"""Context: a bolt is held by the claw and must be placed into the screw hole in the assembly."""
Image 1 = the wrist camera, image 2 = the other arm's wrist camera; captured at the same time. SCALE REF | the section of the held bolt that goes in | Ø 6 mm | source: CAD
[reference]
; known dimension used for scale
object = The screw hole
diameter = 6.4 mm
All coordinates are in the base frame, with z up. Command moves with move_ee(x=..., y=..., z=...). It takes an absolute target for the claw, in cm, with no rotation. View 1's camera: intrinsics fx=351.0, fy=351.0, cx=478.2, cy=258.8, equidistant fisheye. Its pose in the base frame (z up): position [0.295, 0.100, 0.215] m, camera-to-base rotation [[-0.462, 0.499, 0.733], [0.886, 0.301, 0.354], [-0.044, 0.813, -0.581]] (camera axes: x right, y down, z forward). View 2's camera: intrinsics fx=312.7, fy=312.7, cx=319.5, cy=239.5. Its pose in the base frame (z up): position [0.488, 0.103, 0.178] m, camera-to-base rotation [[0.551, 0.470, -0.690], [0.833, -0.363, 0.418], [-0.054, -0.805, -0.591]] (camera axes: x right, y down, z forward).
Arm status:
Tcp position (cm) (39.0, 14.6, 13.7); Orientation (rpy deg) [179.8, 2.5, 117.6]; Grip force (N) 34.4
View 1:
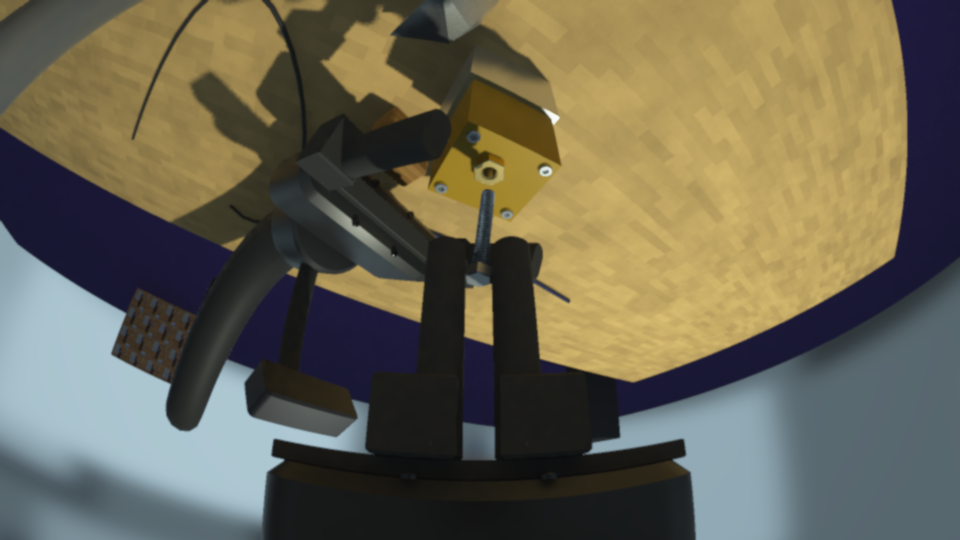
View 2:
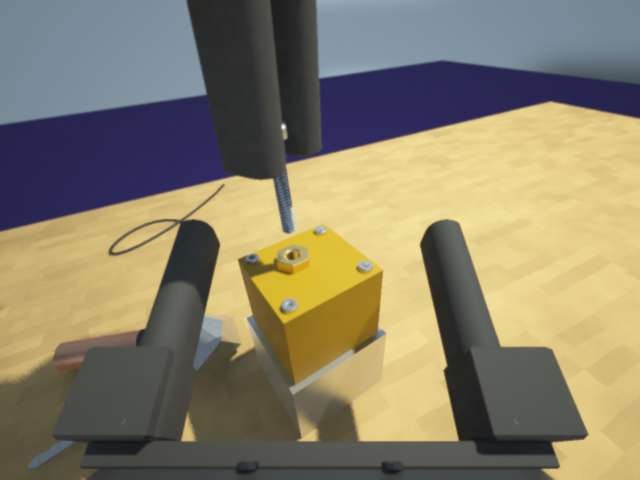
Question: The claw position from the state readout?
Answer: (39.0, 14.6, 13.7)
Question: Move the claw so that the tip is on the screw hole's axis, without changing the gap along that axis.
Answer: move_ee(x=39.0, y=14.6, z=13.7)
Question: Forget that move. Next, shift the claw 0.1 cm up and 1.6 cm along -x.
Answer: move_ee(x=37.4, y=14.6, z=13.8)
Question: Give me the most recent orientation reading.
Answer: [179.8, 2.5, 117.6]
